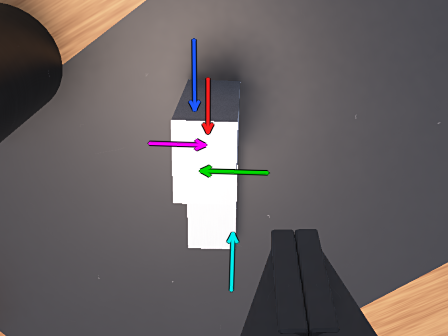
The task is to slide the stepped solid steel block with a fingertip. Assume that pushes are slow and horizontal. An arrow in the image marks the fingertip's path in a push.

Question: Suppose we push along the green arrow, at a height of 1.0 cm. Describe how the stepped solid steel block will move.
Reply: It slides, and turns clockwise by about 30° (seen from above).
